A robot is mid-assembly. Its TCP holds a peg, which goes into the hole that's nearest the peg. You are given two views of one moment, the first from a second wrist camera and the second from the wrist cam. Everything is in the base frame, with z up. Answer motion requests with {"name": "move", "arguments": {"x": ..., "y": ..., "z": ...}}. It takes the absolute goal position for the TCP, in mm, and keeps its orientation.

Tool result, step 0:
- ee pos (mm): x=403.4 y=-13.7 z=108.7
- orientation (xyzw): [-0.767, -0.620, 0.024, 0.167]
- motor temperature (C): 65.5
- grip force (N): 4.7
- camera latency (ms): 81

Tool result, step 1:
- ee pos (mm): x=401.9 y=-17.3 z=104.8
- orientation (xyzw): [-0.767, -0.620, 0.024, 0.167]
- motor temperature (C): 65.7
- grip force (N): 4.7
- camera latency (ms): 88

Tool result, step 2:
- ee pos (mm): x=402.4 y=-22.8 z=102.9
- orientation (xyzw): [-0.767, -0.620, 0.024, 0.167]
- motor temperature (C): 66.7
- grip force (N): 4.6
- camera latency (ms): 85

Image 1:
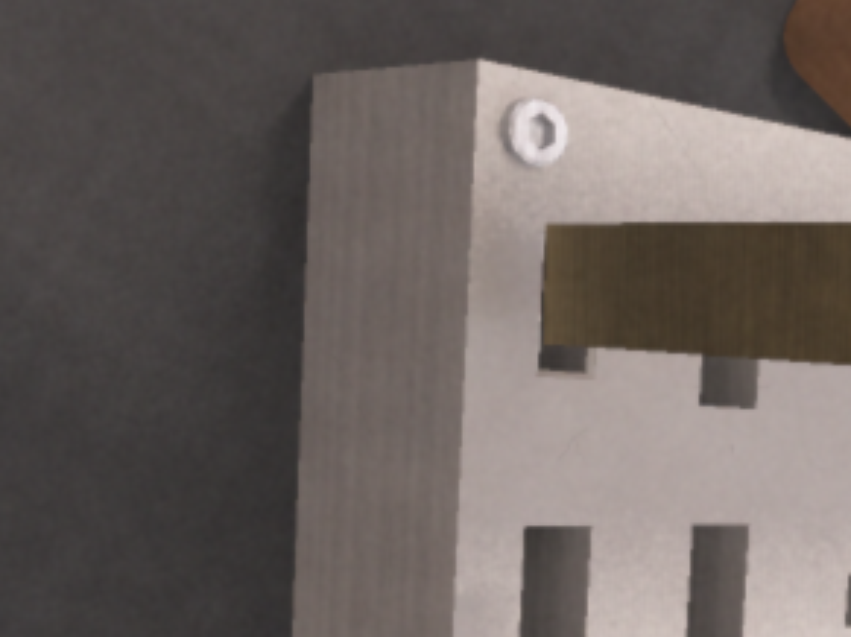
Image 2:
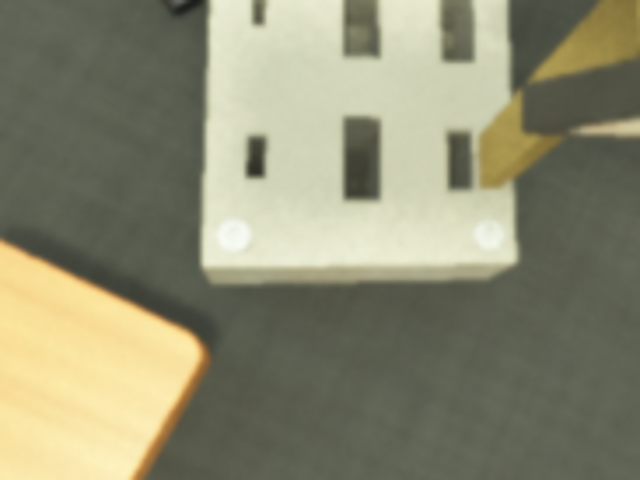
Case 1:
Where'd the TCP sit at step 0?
x=403.4 y=-13.7 z=108.7

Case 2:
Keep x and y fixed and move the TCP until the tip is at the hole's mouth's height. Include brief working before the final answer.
Now at x=402.4 y=-22.8 z=102.9
Move by x=0.0 y=0.0 z=-4.7
x: 402.4 + 0.0 = 402.4
y: -22.8 + 0.0 = -22.8
z: 102.9 - 4.7 = 98.2
=> {"name": "move", "arguments": {"x": 402.4, "y": -22.8, "z": 98.2}}
